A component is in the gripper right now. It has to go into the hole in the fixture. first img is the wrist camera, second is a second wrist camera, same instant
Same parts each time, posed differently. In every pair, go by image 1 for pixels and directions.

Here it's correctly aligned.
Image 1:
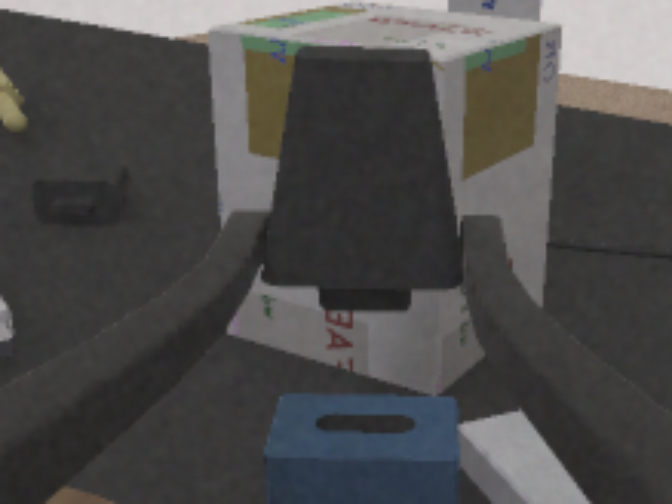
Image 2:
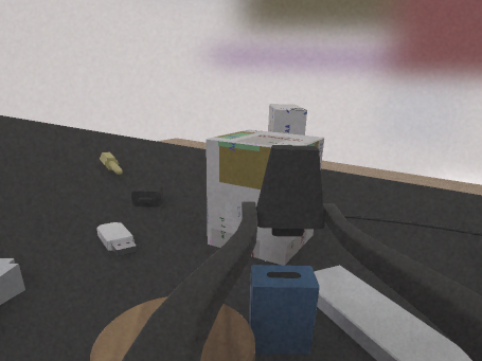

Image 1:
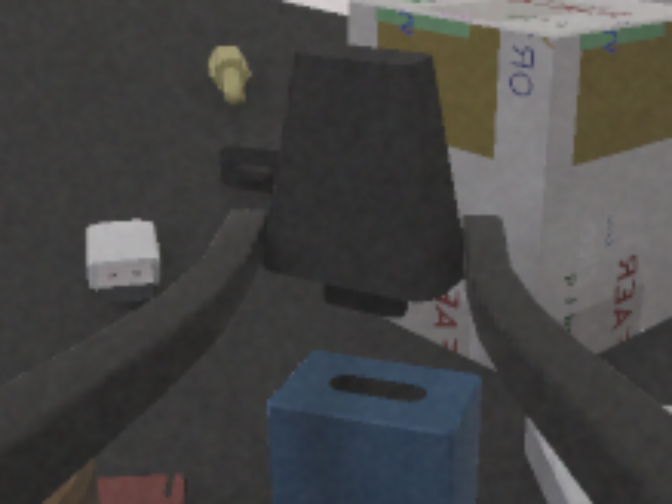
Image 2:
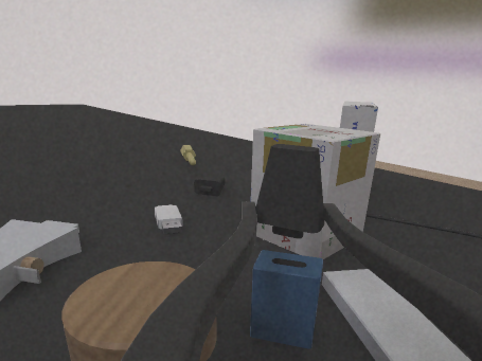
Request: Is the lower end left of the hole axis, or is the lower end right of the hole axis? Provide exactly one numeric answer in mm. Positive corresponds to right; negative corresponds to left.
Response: -1.6
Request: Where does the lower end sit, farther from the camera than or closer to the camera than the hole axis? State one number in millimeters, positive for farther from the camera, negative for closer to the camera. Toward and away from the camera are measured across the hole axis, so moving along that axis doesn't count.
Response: 0.2
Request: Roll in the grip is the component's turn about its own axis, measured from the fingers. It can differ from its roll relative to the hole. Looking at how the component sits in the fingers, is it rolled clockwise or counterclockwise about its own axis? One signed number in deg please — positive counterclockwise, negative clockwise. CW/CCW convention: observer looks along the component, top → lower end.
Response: -26
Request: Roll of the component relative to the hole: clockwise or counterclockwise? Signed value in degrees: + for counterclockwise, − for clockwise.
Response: -10
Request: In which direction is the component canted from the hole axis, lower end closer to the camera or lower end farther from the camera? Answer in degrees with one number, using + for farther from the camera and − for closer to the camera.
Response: 0
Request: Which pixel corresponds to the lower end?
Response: (365, 307)
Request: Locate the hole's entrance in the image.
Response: (377, 388)

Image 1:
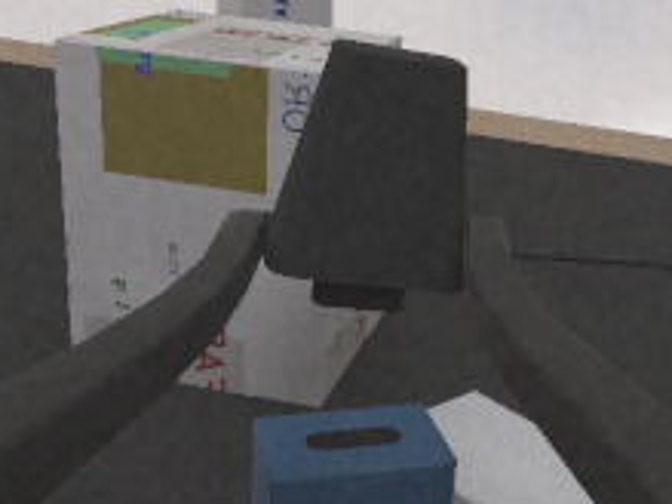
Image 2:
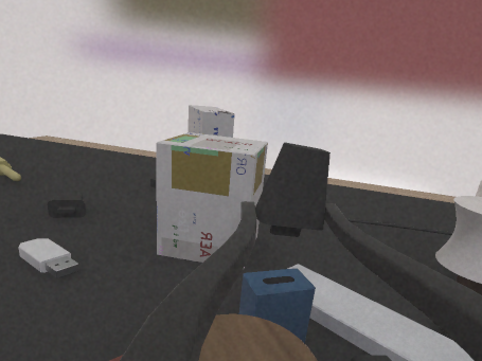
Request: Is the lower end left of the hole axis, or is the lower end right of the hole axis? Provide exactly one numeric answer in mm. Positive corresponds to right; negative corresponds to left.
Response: -0.7
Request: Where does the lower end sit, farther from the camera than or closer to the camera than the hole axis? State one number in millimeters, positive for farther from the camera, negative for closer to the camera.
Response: -1.6
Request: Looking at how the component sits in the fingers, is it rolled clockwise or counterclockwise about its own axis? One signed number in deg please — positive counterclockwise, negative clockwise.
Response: 13
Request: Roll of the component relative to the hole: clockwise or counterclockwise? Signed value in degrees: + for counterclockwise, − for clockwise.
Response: -5
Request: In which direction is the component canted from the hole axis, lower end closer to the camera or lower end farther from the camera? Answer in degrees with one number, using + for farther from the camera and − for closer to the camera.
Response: -1
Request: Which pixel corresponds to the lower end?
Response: (355, 305)
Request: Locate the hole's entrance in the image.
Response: (353, 438)
